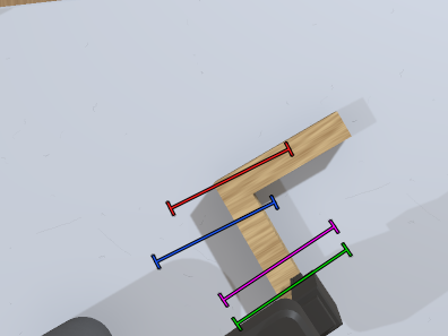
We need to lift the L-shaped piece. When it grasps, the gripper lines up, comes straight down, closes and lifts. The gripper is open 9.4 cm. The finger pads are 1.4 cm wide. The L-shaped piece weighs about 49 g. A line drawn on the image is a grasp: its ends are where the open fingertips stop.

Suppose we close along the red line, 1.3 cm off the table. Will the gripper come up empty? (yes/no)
yes
